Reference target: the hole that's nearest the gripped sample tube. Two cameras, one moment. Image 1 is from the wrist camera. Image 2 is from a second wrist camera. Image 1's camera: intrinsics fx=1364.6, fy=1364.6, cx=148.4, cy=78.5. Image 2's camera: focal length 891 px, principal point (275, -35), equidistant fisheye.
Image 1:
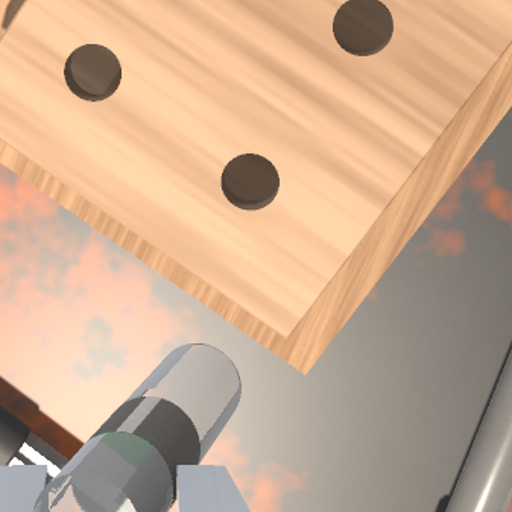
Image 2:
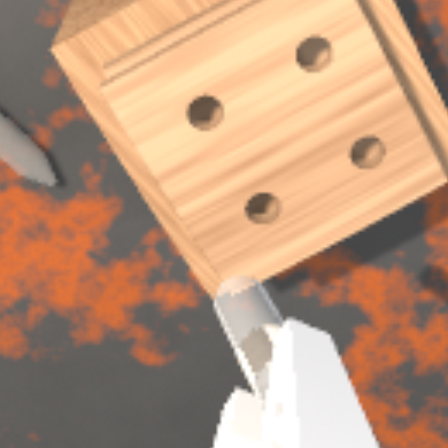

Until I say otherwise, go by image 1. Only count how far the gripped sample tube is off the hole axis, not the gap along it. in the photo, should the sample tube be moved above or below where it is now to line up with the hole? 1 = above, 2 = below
2
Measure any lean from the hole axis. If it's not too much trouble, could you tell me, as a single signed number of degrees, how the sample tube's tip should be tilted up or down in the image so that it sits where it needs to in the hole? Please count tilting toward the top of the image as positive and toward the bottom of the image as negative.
+5°
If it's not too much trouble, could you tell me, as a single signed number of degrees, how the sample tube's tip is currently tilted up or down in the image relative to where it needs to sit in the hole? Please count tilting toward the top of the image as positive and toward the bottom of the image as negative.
-5°
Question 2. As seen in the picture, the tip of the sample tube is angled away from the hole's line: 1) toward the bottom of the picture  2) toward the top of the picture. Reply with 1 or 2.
1
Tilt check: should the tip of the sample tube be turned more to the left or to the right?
left
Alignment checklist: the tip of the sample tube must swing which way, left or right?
left
